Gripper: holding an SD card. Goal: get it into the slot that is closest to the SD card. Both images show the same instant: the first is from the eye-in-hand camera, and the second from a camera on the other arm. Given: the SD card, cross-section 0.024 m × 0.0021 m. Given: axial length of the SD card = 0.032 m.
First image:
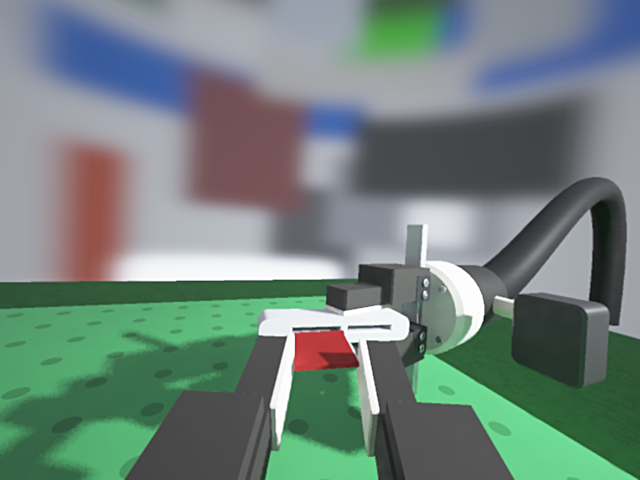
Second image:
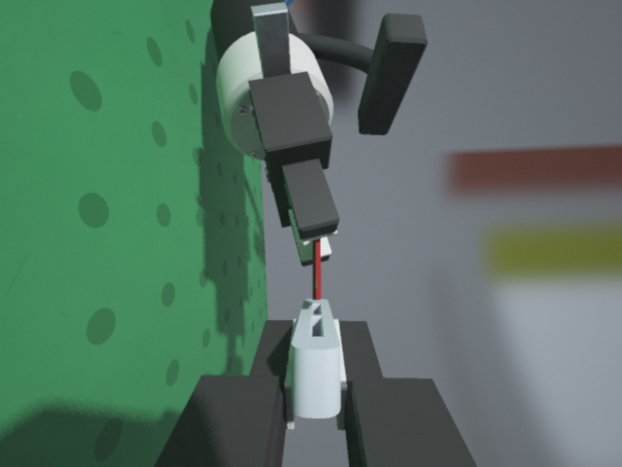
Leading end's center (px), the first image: x=318, y=333
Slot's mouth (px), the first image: x=316, y=330
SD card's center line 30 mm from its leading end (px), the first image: x=326, y=363
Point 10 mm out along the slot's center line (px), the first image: x=322, y=338
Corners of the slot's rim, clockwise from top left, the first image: x=292, y=328, x=340, y=326, x=340, y=332, x=291, y=334
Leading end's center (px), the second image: x=316, y=300
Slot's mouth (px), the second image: x=316, y=308
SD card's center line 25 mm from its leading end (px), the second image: x=316, y=246
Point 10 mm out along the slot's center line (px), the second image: x=316, y=286
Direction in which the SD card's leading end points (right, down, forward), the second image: [0.00, 0.96, -0.27]
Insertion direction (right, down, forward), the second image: [-0.01, 0.99, -0.10]
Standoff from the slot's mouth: 3.8 mm
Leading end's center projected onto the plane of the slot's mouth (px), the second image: x=316, y=308
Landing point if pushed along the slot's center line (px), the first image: x=316, y=330
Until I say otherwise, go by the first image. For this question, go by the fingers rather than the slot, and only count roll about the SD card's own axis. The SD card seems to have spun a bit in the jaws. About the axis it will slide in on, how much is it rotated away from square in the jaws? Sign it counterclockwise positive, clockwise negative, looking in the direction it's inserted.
2°
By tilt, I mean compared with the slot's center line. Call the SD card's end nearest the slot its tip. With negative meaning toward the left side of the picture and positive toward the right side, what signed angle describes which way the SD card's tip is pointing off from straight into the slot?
+10°
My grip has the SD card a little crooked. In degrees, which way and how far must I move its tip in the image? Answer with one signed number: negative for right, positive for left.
10°
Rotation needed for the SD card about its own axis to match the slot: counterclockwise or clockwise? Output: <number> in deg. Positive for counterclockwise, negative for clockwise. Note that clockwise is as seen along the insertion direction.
-4
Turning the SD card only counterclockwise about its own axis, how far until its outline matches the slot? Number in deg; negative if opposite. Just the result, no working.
-4
